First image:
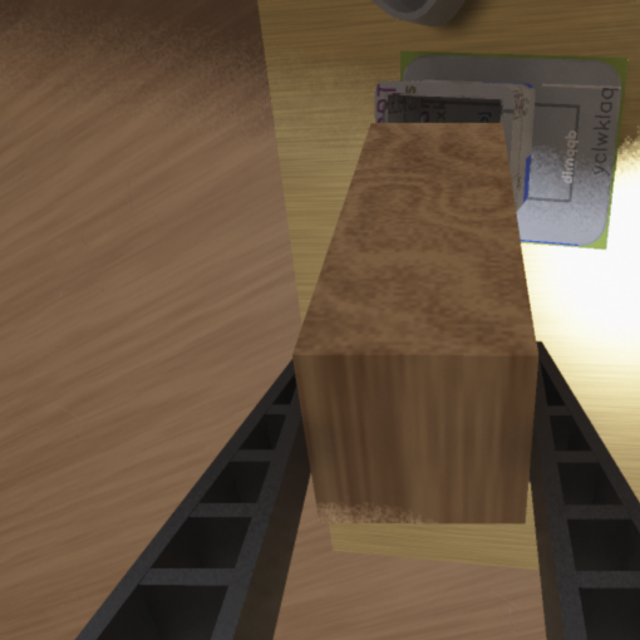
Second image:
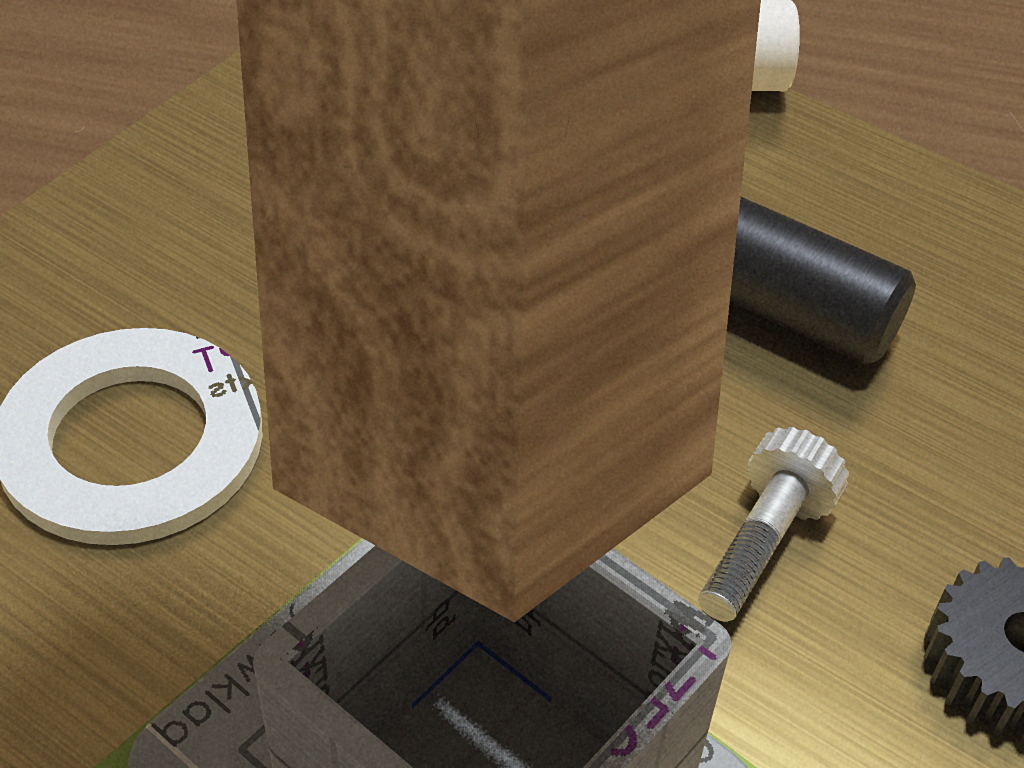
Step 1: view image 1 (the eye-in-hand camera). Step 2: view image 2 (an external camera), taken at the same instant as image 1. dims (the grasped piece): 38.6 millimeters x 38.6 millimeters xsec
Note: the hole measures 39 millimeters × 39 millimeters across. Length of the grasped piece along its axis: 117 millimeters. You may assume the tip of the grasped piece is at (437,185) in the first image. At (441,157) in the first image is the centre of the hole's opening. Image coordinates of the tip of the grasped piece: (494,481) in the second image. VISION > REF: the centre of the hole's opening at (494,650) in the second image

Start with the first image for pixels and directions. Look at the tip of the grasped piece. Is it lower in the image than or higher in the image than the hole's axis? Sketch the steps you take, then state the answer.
Tip at (437,185), hole at (441,157)
Gap along the axis ≈ 27.0 mm
Pushed straight in, it lands at (456,174)
Its miss has a component of 16.6 px down in the image
Scale that way ≈ 2.99 px/mm
Offset = 16.6 / 2.99 = 5.6 mm
=> lower

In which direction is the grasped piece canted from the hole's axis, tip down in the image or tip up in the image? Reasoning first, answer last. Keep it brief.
Tip at (437,185)
50 mm back along its center line: (432,262)
If it were straight, that would be at (387,215)
The difference has a component of 47.2 px down in the image
At about 4.0 px/mm, that's 47.2 / 4.0 = 11.8 mm
Its rear end leans asin(11.8 / 50) = 14° that way, so its tip points up in the image
=> up

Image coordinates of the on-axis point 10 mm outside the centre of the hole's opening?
(434,160)

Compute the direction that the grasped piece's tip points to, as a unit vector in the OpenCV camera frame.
[0.01, -0.56, 0.83]

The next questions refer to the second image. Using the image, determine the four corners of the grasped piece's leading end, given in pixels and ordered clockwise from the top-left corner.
(272,488), (479,371), (711,474), (514,622)

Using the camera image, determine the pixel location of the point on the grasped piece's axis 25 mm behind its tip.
(497,301)

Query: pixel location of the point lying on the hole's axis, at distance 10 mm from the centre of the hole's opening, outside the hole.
(496,609)

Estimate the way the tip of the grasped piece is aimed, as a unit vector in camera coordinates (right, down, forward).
[-0.02, 0.86, 0.51]

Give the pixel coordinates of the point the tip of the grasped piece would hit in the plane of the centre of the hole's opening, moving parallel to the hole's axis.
(490,601)
